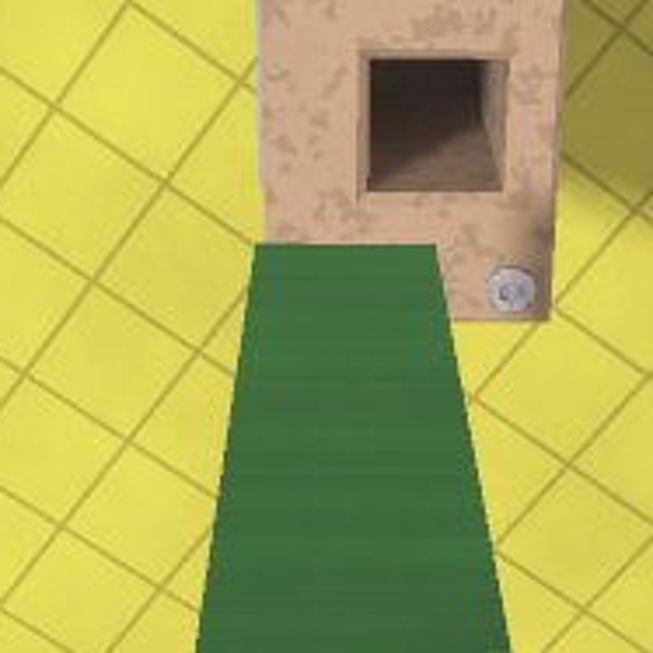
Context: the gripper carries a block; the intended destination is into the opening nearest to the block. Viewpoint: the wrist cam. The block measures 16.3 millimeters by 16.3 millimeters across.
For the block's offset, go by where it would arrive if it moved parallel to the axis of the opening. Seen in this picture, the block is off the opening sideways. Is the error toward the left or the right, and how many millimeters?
Toward the left, 10.9 mm

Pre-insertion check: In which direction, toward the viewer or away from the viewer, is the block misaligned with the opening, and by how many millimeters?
Away from the viewer, 3.2 mm

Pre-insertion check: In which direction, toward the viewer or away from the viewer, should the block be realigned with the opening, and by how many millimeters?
Toward the viewer, 3.2 mm

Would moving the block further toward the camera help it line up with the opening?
Yes
